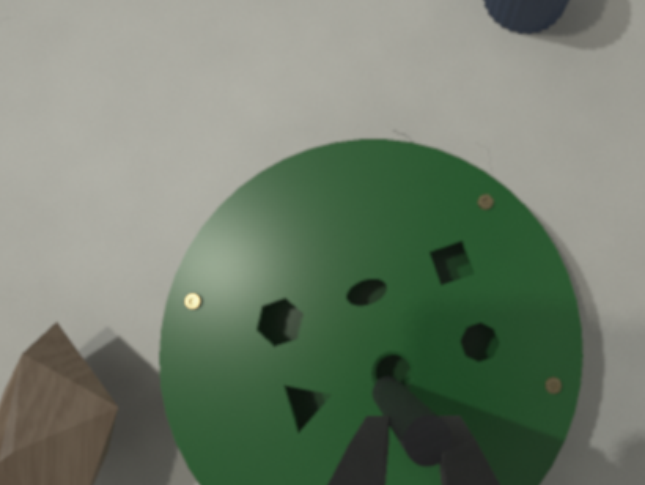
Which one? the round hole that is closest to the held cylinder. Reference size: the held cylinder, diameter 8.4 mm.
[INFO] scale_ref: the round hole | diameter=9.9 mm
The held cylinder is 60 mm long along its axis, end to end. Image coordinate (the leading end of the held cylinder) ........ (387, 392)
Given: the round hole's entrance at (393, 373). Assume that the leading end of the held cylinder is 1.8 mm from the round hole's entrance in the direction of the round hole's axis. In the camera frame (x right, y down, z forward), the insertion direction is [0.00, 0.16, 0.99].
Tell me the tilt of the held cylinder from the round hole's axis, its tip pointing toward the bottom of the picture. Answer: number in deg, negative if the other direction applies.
0
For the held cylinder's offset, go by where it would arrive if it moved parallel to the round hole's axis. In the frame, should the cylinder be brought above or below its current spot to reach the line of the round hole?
Above
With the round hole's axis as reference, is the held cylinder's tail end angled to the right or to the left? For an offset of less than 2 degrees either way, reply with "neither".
right
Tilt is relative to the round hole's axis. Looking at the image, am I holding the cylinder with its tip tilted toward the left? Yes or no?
Yes
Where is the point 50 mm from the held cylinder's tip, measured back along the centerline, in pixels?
(418, 429)
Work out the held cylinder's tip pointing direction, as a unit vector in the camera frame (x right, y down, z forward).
[-0.16, 0.16, 0.97]
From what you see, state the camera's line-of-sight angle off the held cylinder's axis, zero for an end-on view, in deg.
10 degrees
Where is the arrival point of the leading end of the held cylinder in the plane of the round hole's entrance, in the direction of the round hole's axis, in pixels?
(387, 391)
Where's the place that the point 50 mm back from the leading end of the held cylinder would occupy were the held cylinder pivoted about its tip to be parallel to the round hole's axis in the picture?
(376, 428)
